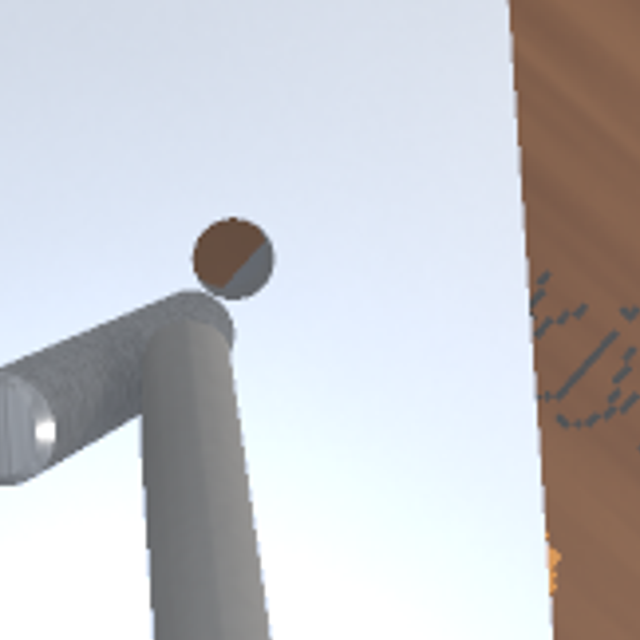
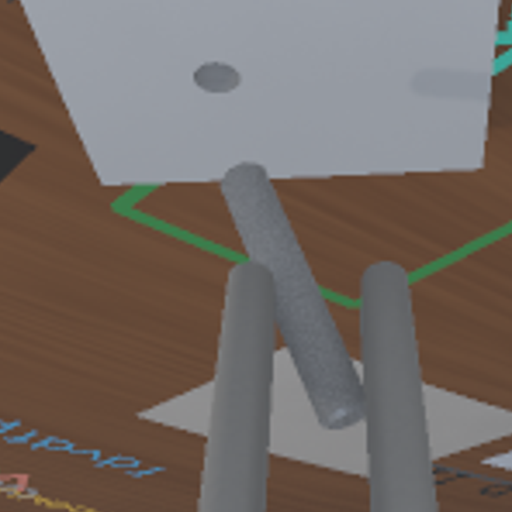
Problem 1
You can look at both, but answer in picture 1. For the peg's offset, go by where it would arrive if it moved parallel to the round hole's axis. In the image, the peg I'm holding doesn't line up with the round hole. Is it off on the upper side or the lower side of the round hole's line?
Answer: lower

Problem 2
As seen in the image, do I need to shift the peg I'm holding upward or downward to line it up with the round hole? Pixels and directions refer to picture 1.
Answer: upward

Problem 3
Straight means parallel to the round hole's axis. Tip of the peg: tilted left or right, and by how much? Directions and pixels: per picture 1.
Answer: Right by 22°

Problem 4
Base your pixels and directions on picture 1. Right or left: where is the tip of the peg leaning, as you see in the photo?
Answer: right

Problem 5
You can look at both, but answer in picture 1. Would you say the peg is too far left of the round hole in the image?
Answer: Yes

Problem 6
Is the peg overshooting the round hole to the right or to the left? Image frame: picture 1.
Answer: left

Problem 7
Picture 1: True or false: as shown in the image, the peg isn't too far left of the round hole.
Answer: False
